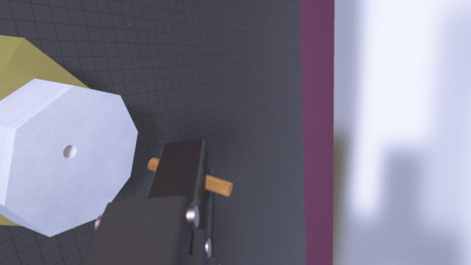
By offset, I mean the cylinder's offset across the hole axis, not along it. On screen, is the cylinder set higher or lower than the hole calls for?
higher

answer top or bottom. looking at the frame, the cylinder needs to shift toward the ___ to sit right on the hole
bottom

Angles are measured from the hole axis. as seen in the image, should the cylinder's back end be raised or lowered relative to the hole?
it should be raised.

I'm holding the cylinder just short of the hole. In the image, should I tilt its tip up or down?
Down

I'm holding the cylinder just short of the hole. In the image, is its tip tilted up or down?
Up

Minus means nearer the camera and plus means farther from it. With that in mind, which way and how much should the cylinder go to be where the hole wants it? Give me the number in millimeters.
+2.5 mm
